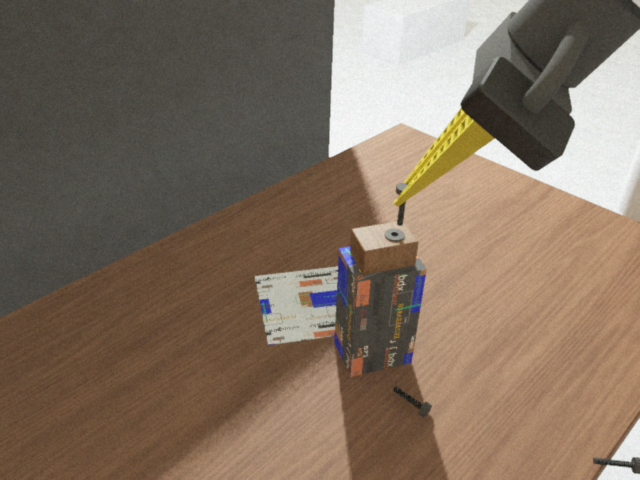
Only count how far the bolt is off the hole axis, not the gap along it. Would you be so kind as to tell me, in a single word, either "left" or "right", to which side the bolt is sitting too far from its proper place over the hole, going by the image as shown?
right
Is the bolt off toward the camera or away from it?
away
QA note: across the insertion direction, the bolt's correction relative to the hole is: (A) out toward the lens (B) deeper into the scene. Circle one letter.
A
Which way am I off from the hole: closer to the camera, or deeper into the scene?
Deeper into the scene.
